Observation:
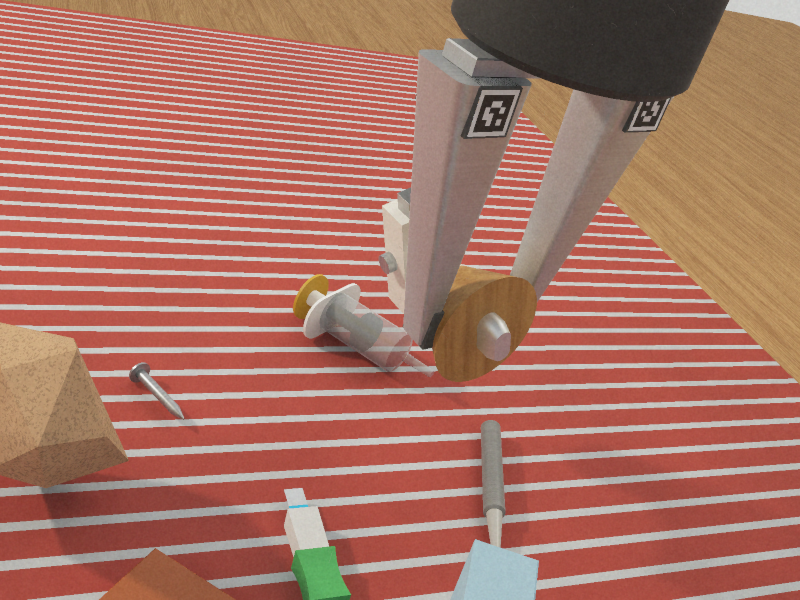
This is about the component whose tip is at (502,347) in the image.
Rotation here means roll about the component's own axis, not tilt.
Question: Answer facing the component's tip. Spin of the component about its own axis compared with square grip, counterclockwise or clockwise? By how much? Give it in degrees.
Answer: 20 degrees counterclockwise

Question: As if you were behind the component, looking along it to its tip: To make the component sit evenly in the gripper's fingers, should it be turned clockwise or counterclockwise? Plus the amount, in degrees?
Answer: 20 degrees counterclockwise

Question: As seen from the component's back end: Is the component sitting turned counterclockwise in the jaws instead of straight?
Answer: no
